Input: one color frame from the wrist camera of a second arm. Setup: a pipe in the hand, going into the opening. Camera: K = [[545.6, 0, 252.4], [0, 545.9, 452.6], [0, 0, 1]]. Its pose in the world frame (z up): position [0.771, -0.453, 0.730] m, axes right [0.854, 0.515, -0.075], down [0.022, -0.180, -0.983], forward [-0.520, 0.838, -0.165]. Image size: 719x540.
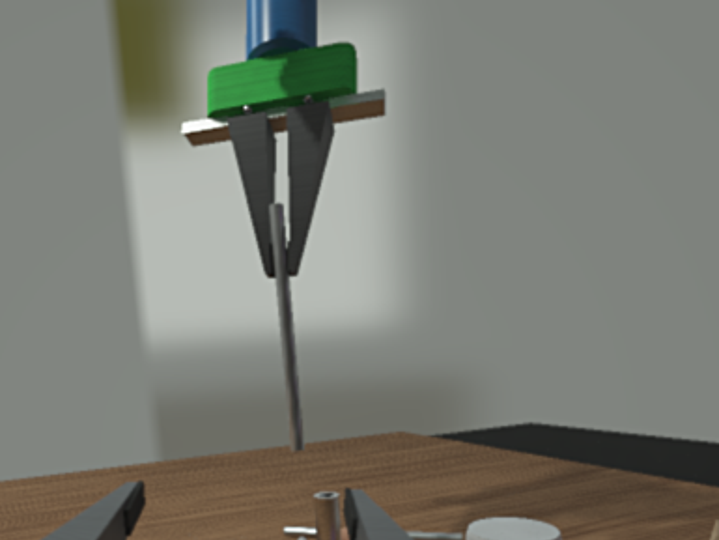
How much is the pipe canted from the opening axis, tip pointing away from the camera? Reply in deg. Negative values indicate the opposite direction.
0
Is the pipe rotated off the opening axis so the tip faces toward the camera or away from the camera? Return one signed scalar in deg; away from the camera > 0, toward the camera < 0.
0
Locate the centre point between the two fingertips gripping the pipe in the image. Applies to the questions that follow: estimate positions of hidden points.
(281, 275)
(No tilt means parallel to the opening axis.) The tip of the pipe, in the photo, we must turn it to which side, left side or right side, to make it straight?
left
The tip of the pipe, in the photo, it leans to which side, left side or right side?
right
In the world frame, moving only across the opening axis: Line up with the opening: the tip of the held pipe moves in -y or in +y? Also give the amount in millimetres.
Unclear from this view: probably between 4.0 mm +y and 14.0 mm +y. A closer look or another angle would help.
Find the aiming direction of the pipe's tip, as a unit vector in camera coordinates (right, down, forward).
[0.10, 0.98, 0.16]
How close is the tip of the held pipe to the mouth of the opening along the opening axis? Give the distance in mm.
28.4 mm
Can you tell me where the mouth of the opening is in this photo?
(326, 495)
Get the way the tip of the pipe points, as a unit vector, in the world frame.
[0.03, 0.01, -1.00]
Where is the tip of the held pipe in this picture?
(297, 449)
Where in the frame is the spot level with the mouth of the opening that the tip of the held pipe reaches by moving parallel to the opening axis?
(300, 496)
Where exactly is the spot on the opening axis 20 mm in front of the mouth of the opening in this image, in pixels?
(324, 462)
